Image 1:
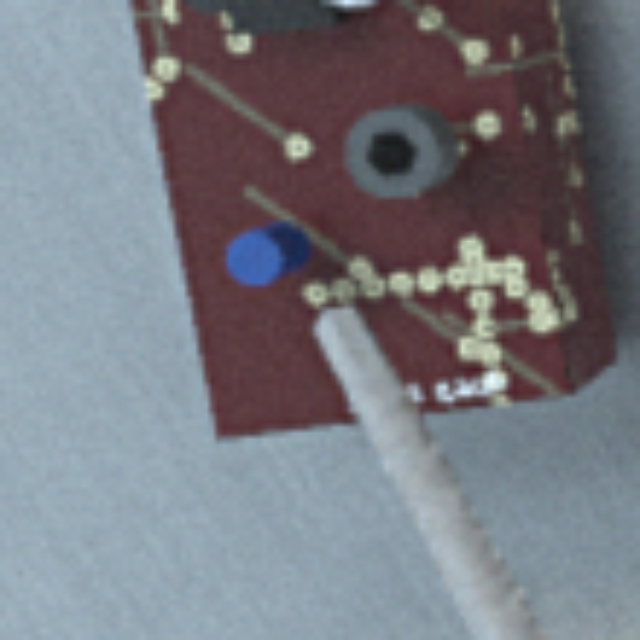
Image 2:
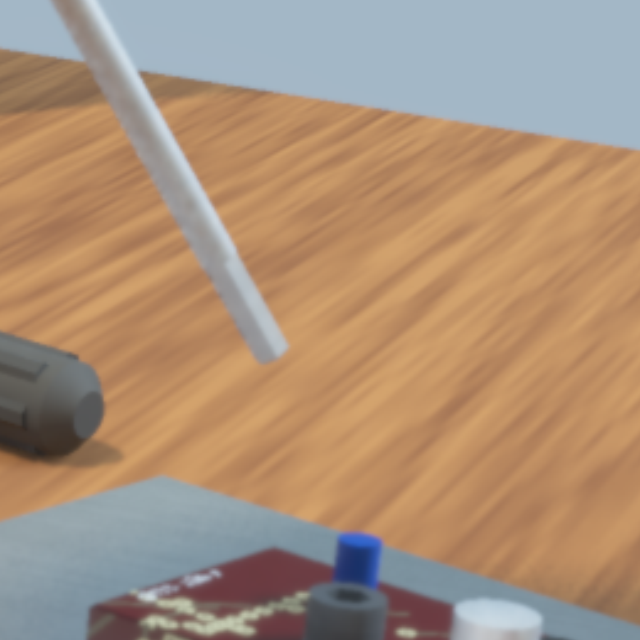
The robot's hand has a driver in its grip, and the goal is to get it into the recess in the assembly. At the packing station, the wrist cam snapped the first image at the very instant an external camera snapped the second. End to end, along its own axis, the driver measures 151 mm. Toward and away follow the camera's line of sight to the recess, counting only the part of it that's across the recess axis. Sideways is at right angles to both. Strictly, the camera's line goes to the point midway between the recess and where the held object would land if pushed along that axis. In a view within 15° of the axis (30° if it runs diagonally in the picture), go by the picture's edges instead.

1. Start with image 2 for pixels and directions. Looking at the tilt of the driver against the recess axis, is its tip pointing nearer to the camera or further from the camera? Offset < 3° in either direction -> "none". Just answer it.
Further

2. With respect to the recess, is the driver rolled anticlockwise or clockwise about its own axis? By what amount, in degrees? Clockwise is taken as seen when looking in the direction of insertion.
Hard to tell from this view: somewhere between 28° clockwise and 2° anticlockwise. I'd look again from closer, or from another side.

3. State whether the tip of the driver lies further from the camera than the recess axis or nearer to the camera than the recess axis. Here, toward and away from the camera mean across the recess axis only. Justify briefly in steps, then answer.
Image 2: tip at (273, 354), recess at (348, 595)
Image 1: tip at (339, 324), recess at (391, 154)
Let g be the gap along the axis, d the offset away from image 2's camera, and s the offset to the right in image 2
s ≈ -8.7 mm
In image 2 it looks 19.4 mm out along the axis: 0.95 g + 0.31 d = 19.4
In image 1 it looks 7.2 mm out along the axis: 0.34 g + 0.88 d + 0.34 s = 7.2
Solving: g = 19.1 mm, d = 4.2 mm
Answer: Further

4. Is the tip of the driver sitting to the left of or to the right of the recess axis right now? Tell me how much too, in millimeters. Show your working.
Tip at (273, 354), recess at (348, 595)
Gap along the axis ≈ 19.1 mm
Pushed straight in, it lands at (248, 568)
Its miss has a component of 102.2 px to the left
Scale that way ≈ 11.72 px/mm
Offset = 102.2 / 11.72 = 8.7 mm
Answer: 8.7 mm left

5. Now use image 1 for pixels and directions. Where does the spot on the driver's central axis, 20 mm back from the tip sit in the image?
(414, 462)

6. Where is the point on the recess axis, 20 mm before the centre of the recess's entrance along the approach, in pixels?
(288, 189)

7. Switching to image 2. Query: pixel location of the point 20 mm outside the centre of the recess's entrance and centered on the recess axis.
(376, 368)

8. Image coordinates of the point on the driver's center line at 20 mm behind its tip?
(163, 159)

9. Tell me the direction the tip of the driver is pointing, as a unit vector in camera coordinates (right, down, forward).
[0.48, 0.77, 0.43]

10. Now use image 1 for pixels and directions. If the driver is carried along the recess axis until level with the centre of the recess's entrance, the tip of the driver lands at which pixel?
(432, 278)
